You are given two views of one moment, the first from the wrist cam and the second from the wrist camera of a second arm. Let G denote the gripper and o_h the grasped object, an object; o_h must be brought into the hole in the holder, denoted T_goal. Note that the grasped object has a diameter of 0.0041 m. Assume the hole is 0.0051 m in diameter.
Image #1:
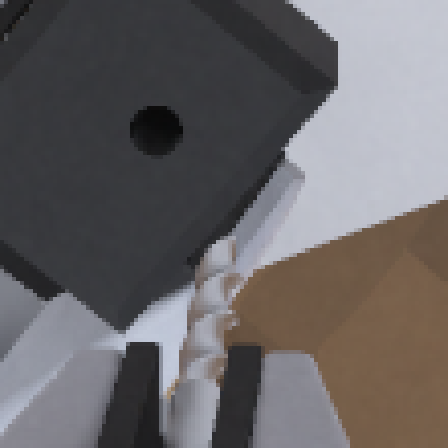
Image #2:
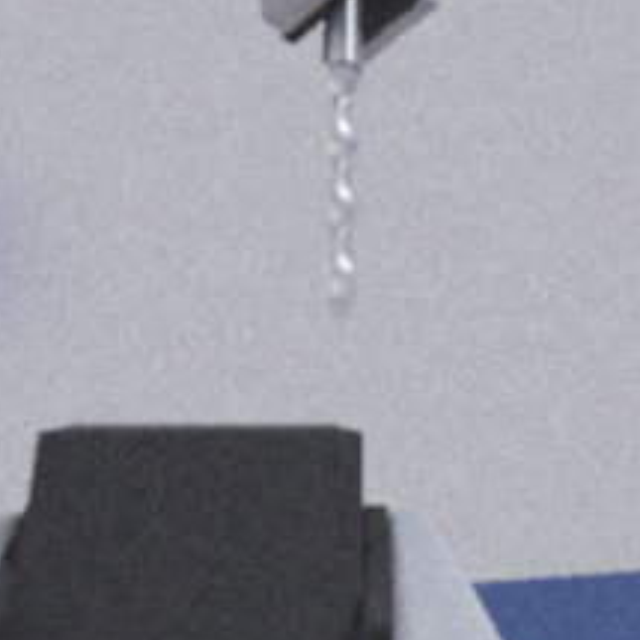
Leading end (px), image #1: (223, 257)
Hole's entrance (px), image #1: (156, 130)
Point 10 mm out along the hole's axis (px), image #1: (148, 155)
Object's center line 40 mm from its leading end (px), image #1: (195, 424)
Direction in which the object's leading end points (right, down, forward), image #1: [-0.03, -0.17, 0.98]
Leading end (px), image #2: (343, 307)
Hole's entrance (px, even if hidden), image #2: (247, 523)
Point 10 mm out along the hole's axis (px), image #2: (251, 436)
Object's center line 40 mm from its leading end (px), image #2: (344, 51)
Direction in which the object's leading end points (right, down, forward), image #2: [0.00, 0.76, -0.65]
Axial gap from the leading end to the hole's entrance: 0.0274 m
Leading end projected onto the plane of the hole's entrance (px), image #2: (341, 531)
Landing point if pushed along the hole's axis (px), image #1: (236, 177)
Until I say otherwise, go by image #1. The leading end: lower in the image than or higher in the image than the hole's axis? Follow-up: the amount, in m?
Lower, 0.0048 m
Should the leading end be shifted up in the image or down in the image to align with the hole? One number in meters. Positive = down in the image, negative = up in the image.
-0.0048
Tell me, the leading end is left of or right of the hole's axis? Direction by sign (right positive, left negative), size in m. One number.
0.0077
